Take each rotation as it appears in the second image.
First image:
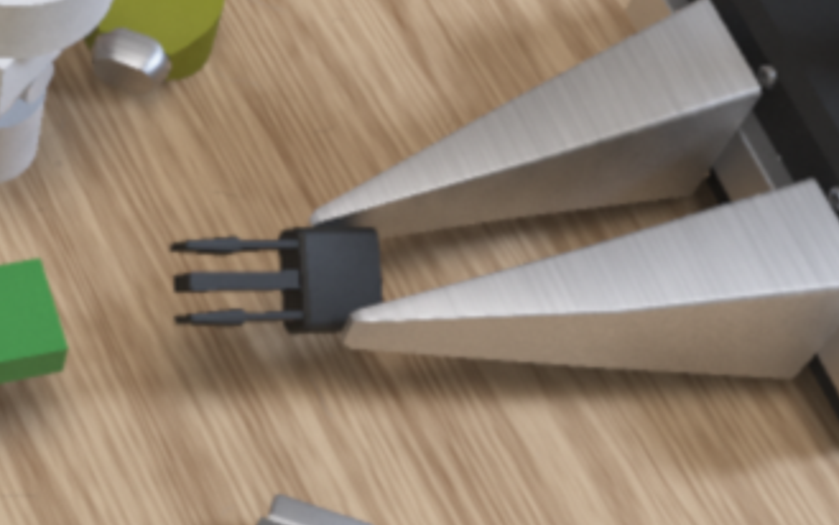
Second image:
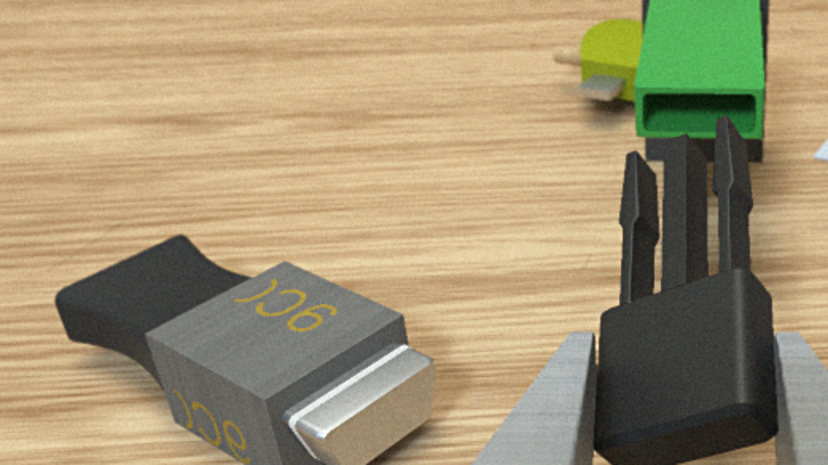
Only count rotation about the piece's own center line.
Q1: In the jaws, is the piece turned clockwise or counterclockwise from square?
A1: Counterclockwise
